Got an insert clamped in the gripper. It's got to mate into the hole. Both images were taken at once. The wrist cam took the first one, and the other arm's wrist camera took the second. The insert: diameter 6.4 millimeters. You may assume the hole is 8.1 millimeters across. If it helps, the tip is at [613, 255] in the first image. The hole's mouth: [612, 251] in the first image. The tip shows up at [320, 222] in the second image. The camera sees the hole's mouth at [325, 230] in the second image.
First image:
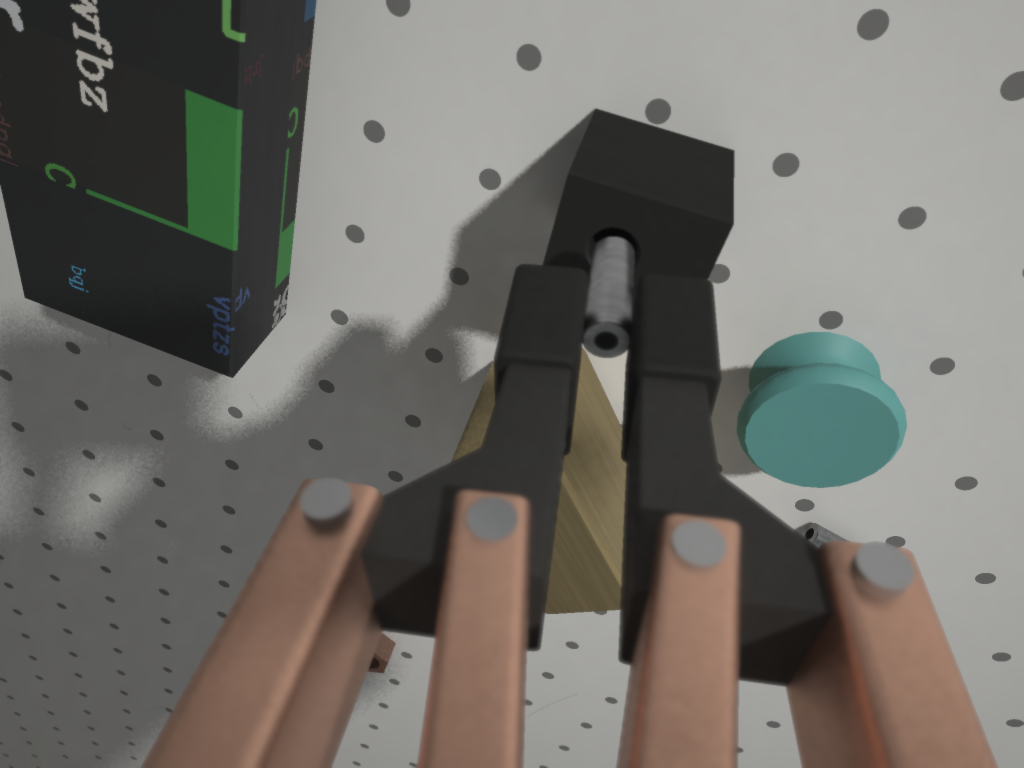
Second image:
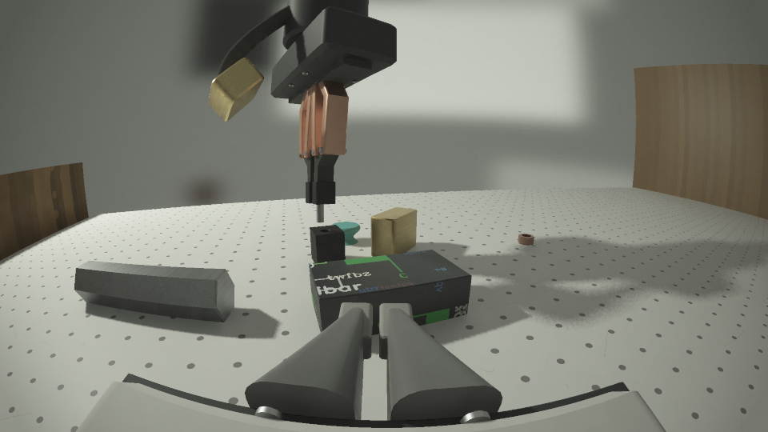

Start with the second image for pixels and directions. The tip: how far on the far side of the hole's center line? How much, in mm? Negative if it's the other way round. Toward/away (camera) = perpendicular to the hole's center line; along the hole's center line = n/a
-0.9
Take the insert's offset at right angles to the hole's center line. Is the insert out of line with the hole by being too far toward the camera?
Yes
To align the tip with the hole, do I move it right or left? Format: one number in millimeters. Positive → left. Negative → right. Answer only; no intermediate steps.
-3.9
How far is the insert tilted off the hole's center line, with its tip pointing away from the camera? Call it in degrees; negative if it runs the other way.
-6
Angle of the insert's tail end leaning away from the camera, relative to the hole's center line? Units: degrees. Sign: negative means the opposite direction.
6
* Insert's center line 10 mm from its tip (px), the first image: [610, 295]
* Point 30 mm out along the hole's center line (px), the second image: [323, 195]
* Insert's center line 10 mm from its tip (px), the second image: [320, 210]
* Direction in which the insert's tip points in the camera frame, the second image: [-0.01, 0.99, 0.11]
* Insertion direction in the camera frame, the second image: [0.00, 0.97, 0.22]
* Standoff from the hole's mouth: 7.8 mm
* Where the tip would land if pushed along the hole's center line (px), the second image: [320, 231]
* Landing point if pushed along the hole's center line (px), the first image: [619, 230]
